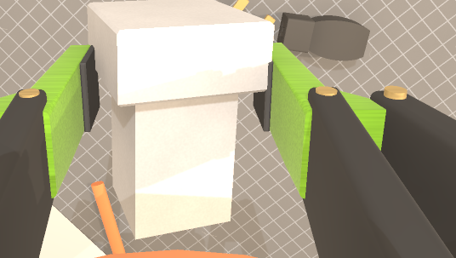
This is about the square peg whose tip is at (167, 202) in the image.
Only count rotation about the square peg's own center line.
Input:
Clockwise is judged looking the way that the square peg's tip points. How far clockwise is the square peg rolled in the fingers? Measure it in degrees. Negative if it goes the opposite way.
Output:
-20
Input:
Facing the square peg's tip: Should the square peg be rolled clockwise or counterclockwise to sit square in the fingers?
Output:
counterclockwise
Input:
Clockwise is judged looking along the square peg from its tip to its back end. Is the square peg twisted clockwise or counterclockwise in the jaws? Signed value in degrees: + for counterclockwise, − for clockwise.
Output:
-20
